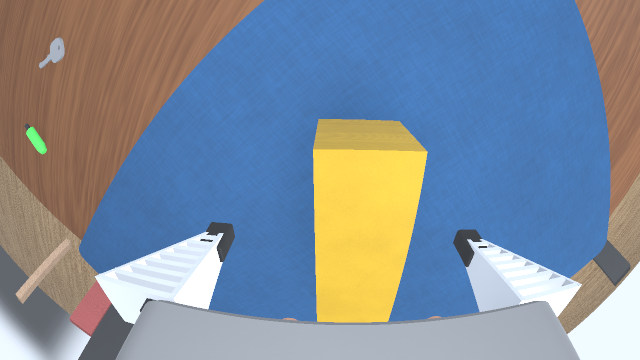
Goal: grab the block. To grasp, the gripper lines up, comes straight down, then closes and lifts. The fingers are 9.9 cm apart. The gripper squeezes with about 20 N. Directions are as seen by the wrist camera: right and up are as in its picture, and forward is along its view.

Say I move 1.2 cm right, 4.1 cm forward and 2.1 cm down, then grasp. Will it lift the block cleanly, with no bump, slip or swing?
Yes

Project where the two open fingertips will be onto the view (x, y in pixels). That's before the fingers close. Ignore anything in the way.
[276, 252] and [438, 254]

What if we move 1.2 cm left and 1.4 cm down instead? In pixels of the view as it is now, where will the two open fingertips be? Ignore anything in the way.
[212, 259] and [430, 267]

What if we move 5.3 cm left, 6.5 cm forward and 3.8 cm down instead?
[196, 261] and [332, 273]
